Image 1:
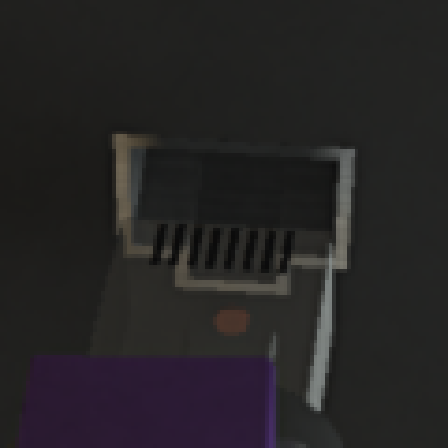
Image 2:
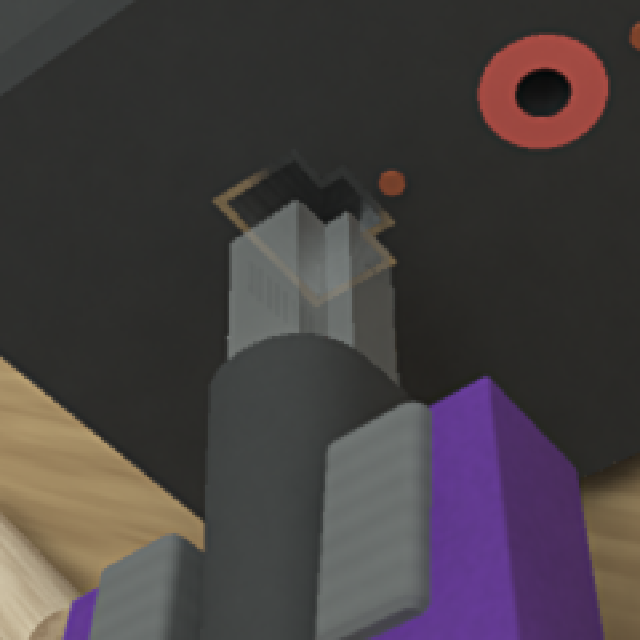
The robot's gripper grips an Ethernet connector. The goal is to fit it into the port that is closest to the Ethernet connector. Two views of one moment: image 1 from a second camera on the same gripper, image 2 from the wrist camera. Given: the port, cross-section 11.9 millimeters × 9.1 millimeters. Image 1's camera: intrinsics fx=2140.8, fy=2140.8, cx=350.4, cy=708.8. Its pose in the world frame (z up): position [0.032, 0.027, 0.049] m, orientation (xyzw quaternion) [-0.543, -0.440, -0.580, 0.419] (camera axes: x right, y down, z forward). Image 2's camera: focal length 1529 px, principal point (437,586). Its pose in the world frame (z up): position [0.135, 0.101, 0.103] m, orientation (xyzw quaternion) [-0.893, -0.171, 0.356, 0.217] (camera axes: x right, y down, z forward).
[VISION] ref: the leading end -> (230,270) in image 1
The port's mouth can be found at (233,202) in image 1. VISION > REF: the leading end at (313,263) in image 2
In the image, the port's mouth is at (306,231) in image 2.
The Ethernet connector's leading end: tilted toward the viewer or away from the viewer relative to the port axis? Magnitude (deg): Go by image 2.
Toward, 2.4 degrees

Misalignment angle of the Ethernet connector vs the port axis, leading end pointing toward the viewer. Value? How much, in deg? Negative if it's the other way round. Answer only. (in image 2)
+2.4

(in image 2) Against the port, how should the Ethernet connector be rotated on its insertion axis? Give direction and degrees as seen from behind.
Clockwise 2.4°

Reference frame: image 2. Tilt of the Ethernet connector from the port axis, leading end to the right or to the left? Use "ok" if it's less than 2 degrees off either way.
Left

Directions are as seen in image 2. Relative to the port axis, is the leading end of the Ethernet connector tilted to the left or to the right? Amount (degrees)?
Left, 2.6 degrees
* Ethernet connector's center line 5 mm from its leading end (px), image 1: (218,328)
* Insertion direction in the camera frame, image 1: [0.03, -0.77, 0.64]
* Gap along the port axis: 4.8 mm
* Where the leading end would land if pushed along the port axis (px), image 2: (315,224)
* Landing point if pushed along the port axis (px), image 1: (235,217)

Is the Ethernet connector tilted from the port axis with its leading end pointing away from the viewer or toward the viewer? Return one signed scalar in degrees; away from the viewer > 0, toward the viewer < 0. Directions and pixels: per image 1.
-0.7
